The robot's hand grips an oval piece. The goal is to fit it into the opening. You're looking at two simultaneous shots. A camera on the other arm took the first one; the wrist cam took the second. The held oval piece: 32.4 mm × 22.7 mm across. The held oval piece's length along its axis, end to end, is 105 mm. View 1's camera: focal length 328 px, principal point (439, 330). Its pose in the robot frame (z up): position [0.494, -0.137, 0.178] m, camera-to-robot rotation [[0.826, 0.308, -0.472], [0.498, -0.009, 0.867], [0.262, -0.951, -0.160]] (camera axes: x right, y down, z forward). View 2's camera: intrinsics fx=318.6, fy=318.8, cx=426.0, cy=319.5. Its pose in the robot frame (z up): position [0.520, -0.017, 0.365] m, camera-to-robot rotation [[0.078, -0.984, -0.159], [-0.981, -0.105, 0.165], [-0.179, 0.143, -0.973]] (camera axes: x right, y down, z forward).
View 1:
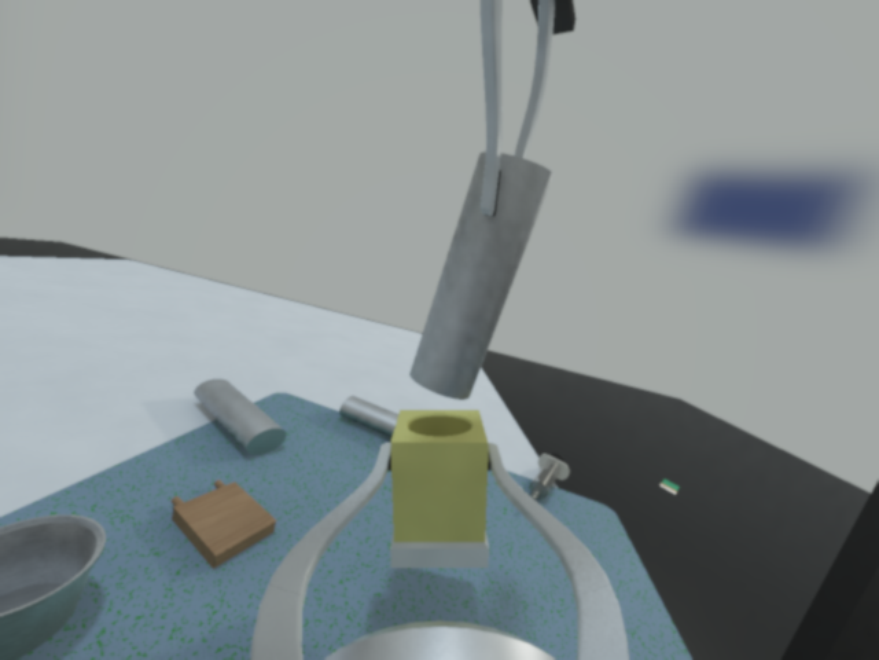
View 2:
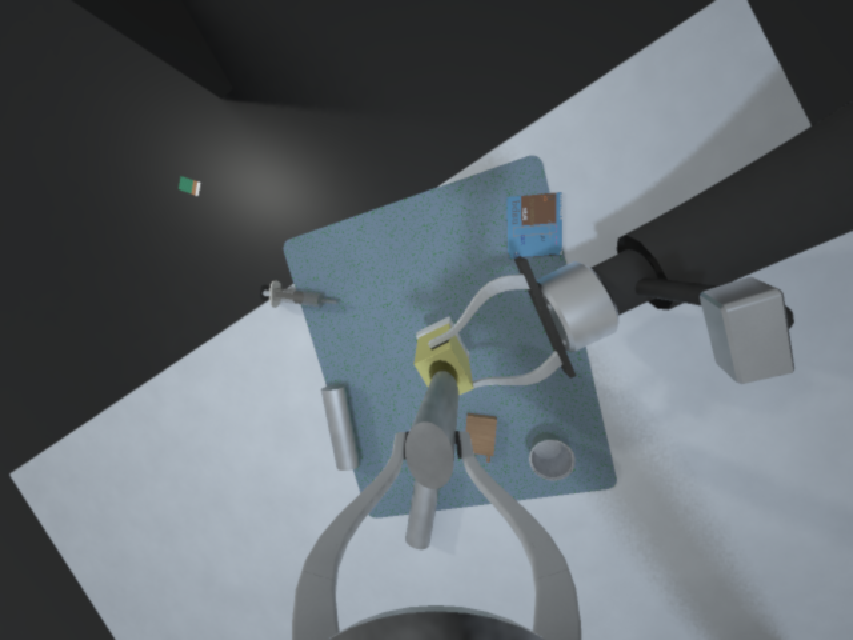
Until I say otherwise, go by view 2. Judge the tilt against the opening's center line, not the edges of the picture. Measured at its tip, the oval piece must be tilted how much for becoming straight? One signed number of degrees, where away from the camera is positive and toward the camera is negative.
-17.7°

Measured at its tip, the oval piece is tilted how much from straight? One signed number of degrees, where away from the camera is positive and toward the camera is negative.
+17.7°

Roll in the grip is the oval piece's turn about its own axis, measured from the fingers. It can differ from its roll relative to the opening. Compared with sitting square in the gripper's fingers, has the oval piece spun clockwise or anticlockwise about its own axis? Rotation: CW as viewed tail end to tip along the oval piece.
anticlockwise

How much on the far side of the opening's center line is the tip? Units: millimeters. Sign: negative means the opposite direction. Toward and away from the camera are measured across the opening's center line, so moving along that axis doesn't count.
0.1

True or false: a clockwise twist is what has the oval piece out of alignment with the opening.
True

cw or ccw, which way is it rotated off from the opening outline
cw

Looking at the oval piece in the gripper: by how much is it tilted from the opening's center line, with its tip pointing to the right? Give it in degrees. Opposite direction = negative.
4.2

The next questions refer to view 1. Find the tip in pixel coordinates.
(439, 384)

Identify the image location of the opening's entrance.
(439, 424)

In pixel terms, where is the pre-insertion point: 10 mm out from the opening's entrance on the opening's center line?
(439, 405)

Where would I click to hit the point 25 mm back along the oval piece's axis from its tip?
(455, 338)

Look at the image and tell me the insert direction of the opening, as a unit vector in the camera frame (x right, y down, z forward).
[0.00, 0.98, 0.19]

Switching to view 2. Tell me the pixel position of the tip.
(444, 391)

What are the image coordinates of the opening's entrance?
(444, 376)

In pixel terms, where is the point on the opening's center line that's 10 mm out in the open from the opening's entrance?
(444, 383)

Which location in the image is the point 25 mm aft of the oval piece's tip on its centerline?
(442, 401)

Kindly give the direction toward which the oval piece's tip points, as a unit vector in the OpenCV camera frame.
[0.12, -0.07, 0.99]

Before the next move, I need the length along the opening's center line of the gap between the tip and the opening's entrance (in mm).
21.1

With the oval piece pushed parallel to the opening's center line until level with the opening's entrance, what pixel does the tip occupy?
(444, 376)

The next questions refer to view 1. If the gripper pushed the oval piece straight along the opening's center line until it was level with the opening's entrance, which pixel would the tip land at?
(439, 423)
